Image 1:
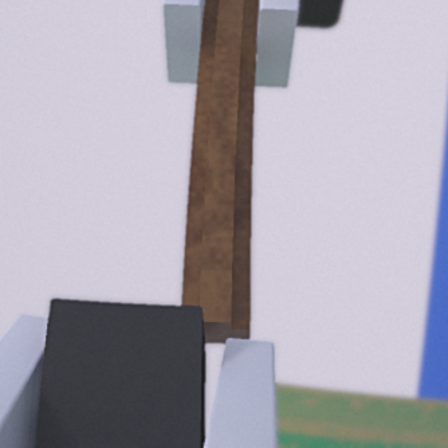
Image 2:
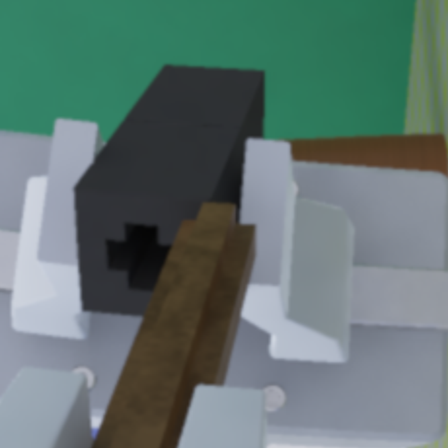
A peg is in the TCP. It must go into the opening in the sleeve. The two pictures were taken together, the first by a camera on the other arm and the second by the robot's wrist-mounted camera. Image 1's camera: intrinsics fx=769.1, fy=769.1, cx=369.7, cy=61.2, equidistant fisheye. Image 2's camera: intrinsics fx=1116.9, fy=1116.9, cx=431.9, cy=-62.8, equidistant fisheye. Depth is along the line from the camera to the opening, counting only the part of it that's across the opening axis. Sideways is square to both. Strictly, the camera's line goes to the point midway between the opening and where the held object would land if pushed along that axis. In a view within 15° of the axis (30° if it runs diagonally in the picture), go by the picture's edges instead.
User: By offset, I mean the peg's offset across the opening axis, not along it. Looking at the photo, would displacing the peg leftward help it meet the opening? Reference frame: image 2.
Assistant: Yes

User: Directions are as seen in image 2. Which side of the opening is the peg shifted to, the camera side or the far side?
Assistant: The camera side, 7.8 mm.

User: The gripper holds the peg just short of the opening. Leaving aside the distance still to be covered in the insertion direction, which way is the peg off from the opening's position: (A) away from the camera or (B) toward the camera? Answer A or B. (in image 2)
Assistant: B

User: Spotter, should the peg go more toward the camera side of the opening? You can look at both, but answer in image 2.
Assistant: No
